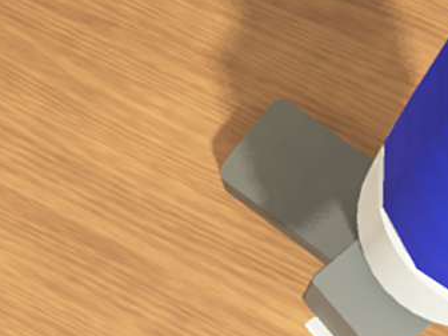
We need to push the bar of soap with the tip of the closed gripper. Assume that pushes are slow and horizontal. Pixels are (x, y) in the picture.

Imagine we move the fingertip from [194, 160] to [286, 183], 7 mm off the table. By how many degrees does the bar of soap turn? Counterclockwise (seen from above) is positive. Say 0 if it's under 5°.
0

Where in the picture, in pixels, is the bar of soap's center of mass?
[311, 186]
